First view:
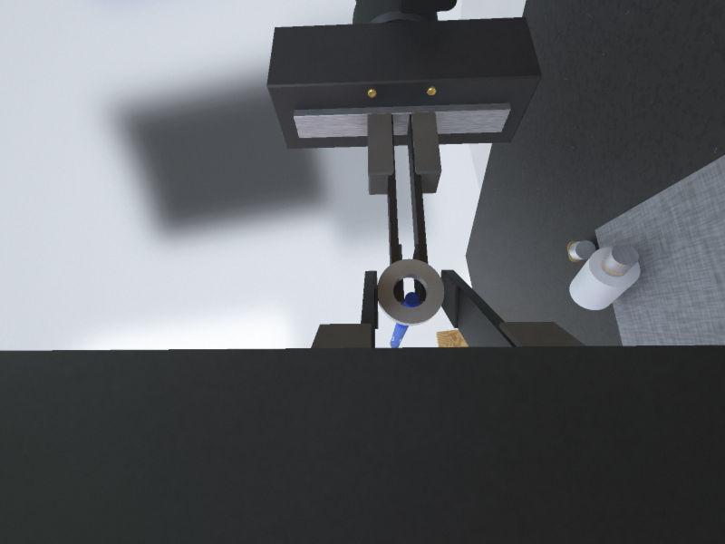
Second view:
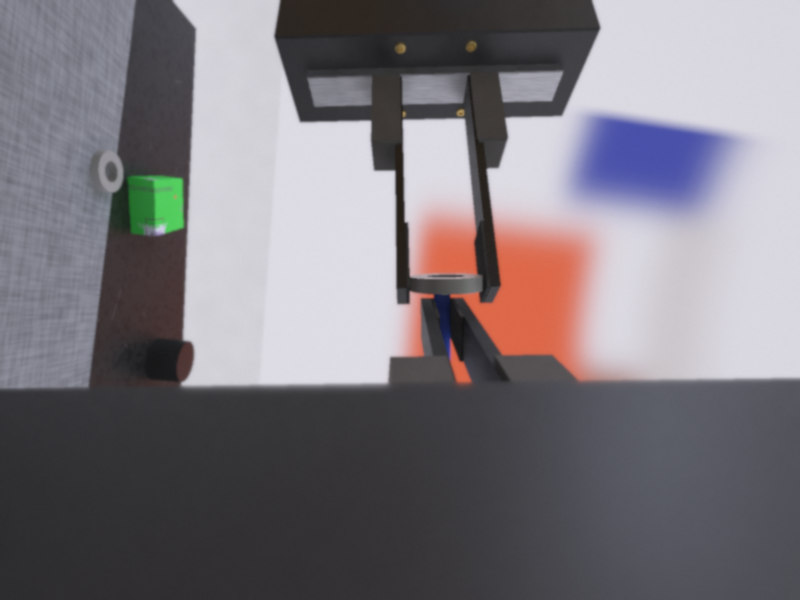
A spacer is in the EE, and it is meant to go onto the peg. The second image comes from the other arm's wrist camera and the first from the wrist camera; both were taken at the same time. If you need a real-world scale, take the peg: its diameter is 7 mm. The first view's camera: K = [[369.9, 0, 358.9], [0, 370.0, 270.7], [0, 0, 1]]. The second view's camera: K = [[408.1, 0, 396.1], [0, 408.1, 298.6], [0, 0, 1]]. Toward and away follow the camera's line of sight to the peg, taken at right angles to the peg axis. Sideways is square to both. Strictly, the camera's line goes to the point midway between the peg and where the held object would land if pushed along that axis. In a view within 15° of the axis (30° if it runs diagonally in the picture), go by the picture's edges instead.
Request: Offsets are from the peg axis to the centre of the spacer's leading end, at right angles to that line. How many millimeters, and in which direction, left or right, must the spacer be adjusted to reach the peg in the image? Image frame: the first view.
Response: 2.1 mm, right
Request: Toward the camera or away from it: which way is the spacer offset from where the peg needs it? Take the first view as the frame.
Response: Away
